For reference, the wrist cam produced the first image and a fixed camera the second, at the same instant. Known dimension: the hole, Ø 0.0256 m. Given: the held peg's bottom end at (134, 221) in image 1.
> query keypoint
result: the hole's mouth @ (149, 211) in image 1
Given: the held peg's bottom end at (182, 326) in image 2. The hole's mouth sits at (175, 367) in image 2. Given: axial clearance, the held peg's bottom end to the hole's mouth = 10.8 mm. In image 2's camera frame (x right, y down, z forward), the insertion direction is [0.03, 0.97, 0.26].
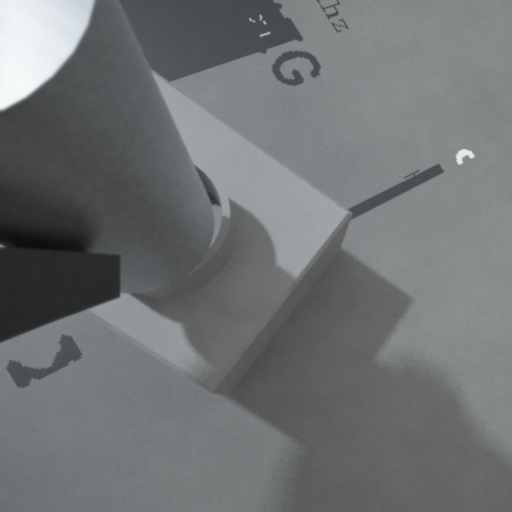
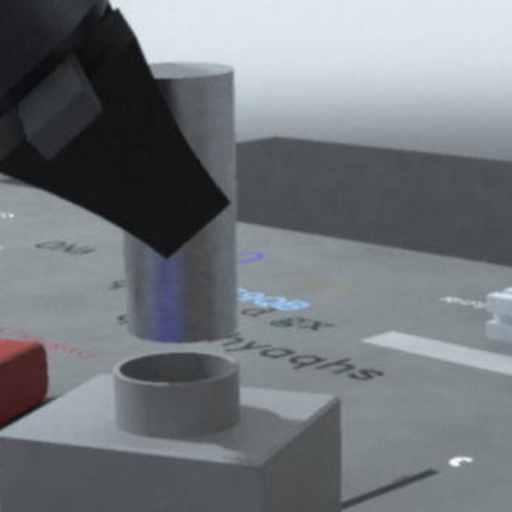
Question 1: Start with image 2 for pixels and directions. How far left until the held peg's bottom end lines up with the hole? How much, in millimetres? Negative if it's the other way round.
1.8

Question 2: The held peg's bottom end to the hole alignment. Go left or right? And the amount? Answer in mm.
1.8 mm left

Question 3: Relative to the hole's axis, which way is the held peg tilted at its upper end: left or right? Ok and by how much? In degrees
0 deg

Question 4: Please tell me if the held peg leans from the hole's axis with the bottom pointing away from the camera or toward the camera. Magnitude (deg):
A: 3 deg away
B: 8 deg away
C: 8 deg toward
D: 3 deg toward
A

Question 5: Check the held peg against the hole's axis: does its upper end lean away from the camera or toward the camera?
Toward

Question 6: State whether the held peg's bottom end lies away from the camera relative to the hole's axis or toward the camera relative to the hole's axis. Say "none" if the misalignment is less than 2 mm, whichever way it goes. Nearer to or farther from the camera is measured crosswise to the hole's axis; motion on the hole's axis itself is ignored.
Toward

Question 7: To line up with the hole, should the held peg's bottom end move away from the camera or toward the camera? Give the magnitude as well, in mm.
5.6 mm away

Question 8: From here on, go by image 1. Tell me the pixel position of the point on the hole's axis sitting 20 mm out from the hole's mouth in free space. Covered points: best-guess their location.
(114, 165)

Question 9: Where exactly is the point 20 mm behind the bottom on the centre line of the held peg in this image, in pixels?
(88, 176)

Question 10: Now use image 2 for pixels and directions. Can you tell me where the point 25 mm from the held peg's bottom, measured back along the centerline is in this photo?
(179, 214)

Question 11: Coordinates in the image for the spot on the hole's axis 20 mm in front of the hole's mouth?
(172, 280)

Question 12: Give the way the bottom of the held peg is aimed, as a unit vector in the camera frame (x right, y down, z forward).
[0.03, 0.95, 0.30]

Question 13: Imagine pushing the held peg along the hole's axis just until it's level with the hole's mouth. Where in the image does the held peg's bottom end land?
(184, 373)

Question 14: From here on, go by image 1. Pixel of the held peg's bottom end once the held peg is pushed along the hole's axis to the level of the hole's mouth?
(151, 240)
